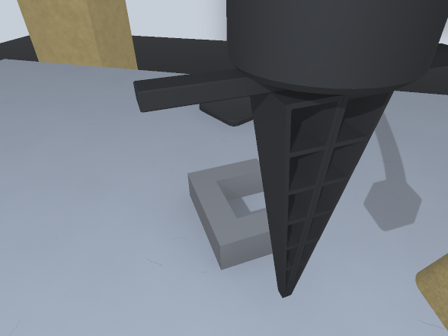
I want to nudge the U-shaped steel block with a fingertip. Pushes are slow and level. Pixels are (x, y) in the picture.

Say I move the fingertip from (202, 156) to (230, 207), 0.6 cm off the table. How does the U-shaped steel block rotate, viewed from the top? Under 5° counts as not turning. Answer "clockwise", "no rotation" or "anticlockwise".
no rotation
